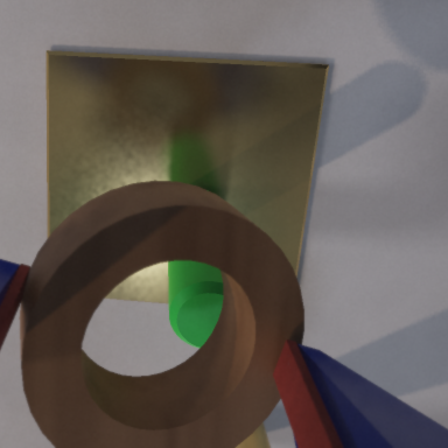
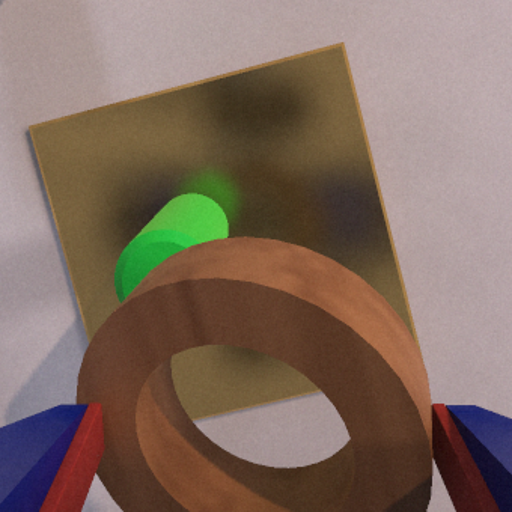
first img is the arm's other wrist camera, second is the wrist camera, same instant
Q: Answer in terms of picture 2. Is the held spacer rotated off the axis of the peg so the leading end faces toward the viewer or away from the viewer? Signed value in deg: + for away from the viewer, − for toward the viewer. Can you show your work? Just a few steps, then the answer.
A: If it were straight, the held spacer would be seen about 25° from end-on
It's seen about 39° from end-on
Its tail end leans 39 - 25 = 14° away from the viewer, so its leading end points toward the viewer
Answer: -14
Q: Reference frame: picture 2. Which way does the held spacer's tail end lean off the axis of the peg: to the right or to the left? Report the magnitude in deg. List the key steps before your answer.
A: Leading end at (262, 384)
10 mm back along its center line: (244, 433)
If it were straight, that would be at (263, 420)
The difference has a component of 16.1 px to the left
At about 8.07 px/mm, that's 16.1 / 8.07 = 2.0 mm
Its tail end leans asin(2.0 / 10) = 12° that way, so its leading end points to the right
Answer: 12 deg left
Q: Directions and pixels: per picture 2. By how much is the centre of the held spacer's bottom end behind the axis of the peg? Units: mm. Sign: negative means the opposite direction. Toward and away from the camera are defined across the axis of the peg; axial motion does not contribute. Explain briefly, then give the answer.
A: Picture 2: leading end at (262, 384), peg at (163, 283)
Picture 1: leading end at (149, 303), peg at (210, 321)
Let g be the gap along the axis, d the offset away from picture 2's camera, and s the offset to the right in picture 2
s ≈ 17.7 mm
In picture 2 it looks 5.8 mm out along the axis: 0.31 g + 0.91 d - 0.26 s = 5.8
In picture 1 it looks -3.6 mm out along the axis: 0.64 g - 0.61 d - 0.47 s = -3.6
Solving: g = 13.8 mm, d = 6.7 mm
Answer: 6.7
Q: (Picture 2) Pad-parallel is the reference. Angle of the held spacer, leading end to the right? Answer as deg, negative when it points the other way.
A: 14
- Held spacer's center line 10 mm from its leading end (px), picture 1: (167, 338)
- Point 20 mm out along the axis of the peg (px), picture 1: (221, 404)
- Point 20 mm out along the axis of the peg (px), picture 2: (140, 326)
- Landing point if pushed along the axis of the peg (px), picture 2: (262, 346)
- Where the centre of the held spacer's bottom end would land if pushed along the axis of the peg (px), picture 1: (151, 258)
